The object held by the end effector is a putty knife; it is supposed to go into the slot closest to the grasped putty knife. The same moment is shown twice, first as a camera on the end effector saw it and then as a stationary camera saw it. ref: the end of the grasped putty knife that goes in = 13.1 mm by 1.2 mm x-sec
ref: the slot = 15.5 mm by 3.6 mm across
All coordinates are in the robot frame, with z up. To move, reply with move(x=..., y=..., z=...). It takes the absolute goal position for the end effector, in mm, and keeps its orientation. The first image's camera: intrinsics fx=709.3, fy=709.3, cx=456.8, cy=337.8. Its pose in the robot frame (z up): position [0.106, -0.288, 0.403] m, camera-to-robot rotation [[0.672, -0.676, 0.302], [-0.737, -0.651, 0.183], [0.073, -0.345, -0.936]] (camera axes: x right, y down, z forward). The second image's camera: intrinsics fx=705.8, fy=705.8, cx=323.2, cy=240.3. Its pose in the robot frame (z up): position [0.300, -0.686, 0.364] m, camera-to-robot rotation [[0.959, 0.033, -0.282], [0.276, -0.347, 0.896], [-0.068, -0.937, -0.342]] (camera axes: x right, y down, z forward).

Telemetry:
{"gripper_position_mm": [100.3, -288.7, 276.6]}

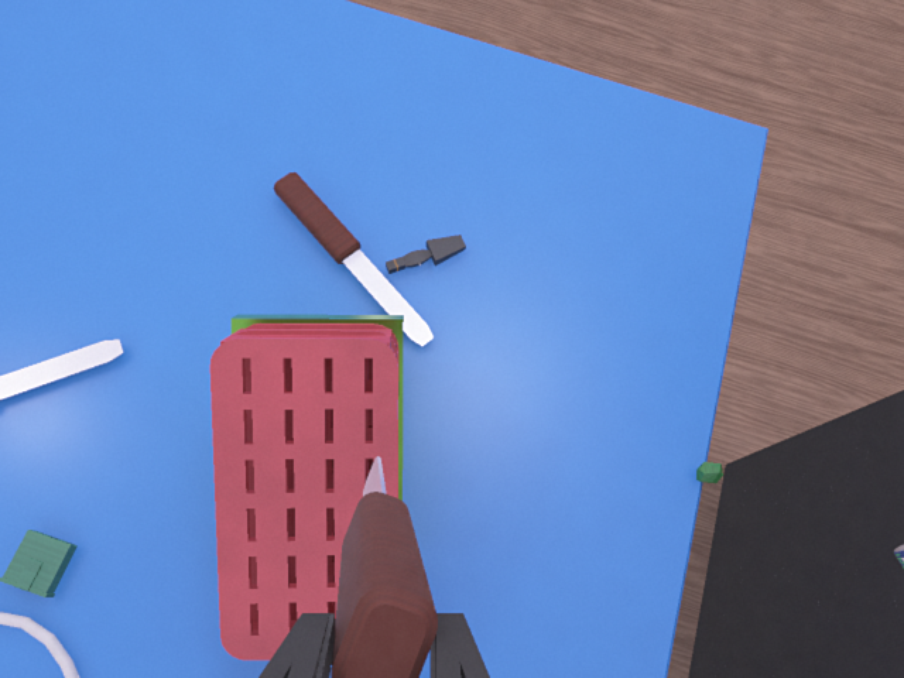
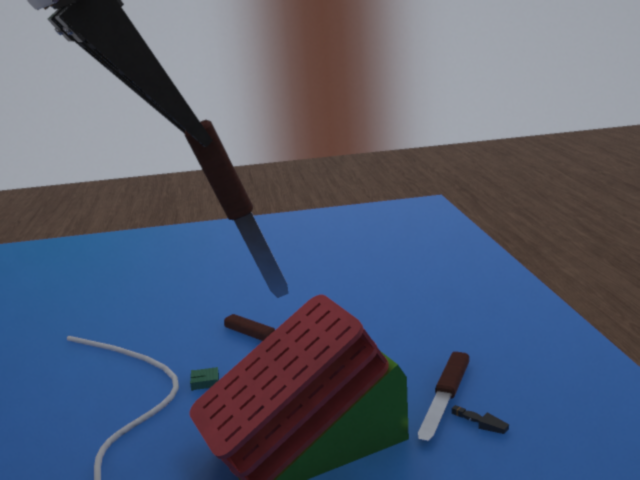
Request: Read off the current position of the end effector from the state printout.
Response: [100.3, -288.7, 276.6]

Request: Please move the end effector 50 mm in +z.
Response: move(x=100.3, y=-288.7, z=326.6)

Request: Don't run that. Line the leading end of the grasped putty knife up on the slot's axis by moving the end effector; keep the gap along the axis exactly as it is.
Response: move(x=95.8, y=-287.6, z=275.2)
